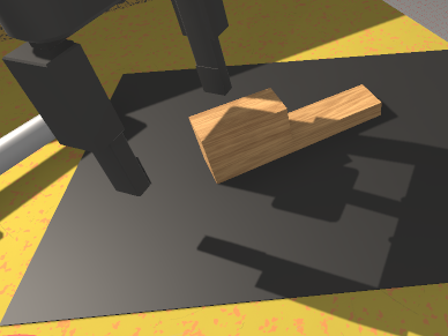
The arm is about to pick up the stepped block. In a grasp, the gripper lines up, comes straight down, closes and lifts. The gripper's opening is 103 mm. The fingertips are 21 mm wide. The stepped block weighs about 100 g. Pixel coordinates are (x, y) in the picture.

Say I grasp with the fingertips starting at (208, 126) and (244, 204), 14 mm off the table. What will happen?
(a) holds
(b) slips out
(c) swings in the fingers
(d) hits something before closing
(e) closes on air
a
